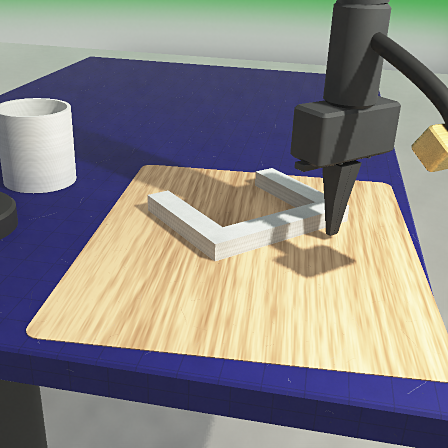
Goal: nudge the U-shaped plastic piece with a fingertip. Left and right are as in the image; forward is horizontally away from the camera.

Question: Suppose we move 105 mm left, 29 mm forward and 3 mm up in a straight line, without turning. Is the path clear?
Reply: No.
